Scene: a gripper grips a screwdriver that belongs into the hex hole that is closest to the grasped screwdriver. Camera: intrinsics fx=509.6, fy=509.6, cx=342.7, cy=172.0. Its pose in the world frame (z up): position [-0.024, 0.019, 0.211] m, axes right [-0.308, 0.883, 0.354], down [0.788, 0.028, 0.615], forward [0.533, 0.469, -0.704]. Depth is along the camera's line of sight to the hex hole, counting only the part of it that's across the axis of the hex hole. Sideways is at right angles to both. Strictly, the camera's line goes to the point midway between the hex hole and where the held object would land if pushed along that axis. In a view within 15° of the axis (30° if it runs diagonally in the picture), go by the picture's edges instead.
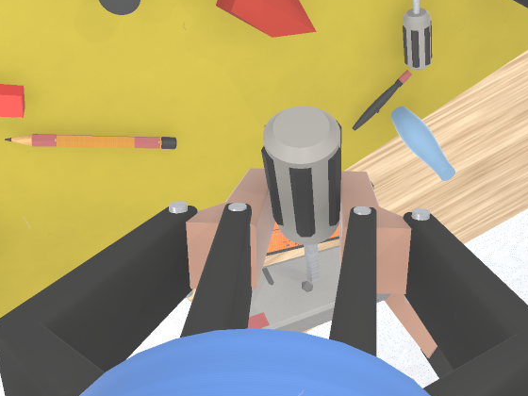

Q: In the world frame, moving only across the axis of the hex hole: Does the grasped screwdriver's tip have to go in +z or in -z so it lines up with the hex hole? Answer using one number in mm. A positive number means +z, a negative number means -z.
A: 2.0
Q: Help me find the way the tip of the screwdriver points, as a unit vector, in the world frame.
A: [0.91, 0.38, -0.19]
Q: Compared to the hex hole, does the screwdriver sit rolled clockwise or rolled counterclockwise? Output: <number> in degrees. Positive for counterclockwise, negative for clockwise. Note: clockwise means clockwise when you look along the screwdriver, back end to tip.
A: -8
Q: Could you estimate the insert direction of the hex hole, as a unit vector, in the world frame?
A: [0.98, 0.00, -0.18]
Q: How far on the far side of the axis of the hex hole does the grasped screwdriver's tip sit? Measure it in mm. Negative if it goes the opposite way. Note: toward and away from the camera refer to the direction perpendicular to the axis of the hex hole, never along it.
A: 3.0
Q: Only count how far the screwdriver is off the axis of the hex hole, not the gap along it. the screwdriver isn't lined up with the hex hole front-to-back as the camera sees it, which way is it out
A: back, away from the camera
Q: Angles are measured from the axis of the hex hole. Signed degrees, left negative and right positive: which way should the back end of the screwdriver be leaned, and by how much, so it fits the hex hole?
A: +15°
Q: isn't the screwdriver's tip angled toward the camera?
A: no
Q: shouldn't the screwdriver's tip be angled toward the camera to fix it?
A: yes
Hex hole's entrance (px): (307, 286)
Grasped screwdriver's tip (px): (313, 277)
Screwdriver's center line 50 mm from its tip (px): (308, 211)
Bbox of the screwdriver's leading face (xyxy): [307, 272, 319, 282]
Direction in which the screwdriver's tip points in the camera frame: [-0.01, 0.61, 0.79]
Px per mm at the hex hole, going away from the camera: 2.0
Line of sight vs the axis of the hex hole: 37°
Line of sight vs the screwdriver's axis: 26°
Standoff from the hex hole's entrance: 3.3 mm
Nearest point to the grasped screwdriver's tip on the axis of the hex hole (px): (309, 282)
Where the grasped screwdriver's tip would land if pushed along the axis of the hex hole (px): (310, 281)
